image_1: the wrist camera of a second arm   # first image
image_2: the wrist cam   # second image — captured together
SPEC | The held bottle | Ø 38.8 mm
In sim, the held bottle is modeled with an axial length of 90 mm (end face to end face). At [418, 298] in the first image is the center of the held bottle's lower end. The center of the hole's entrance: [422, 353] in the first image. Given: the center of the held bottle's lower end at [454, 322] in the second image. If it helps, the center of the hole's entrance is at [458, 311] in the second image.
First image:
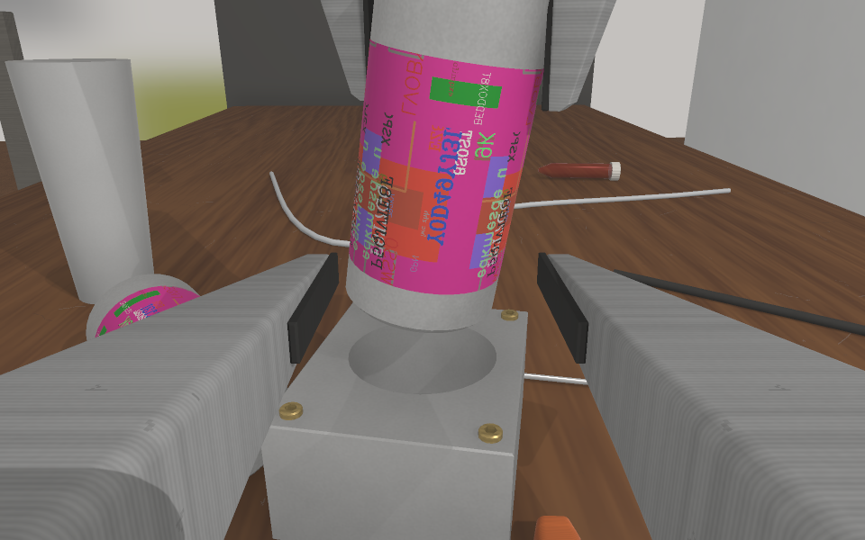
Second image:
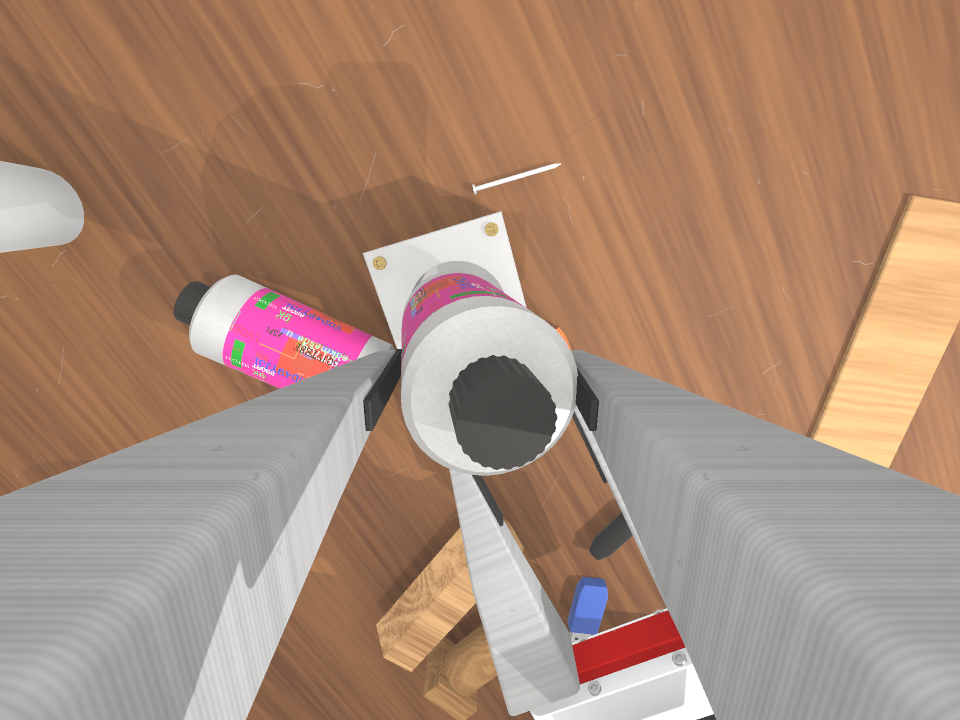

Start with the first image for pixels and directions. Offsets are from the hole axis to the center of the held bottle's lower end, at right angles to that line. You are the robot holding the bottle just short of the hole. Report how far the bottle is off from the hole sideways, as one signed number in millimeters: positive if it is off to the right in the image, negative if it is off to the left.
-1 mm
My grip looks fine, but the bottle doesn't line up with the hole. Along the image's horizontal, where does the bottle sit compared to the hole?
To the left of it.
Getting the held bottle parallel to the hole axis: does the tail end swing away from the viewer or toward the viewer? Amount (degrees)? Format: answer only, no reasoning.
Away, 4.2°
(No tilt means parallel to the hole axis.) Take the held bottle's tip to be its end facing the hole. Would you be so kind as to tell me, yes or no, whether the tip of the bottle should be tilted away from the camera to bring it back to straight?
No
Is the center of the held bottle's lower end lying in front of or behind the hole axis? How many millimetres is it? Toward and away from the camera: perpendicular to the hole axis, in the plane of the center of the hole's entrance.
0 mm
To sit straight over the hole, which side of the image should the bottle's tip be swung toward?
Right
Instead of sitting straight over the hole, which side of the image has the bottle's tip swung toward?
Left
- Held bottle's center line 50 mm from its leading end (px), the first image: [448, 108]
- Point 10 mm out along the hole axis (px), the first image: [422, 320]
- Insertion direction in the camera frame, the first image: [0.00, 0.93, 0.36]
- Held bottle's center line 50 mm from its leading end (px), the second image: [474, 360]
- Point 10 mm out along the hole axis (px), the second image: [456, 316]
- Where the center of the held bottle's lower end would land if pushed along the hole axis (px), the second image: [456, 313]
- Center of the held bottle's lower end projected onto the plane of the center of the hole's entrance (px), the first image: [419, 354]
